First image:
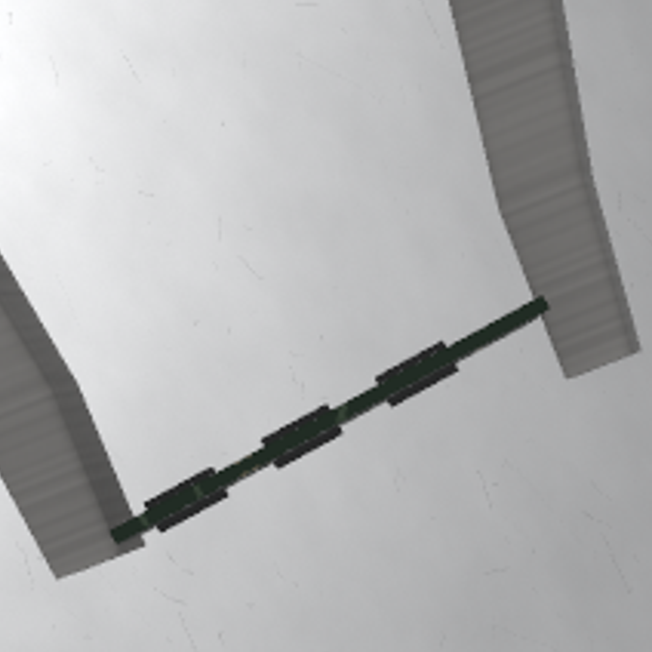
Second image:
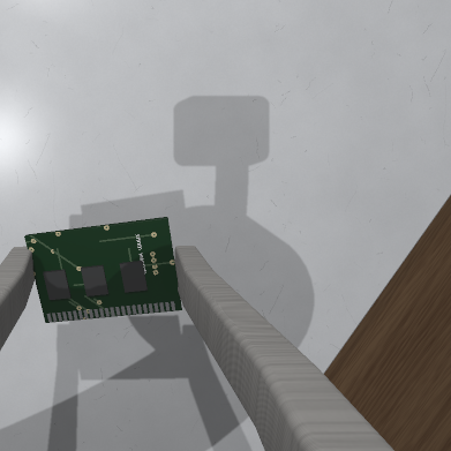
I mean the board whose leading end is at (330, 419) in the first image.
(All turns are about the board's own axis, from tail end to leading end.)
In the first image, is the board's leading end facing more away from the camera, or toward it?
Toward
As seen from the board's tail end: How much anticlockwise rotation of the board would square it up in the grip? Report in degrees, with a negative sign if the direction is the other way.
7.1
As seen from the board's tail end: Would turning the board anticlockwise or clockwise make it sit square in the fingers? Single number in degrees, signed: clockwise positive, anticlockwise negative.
-7.1
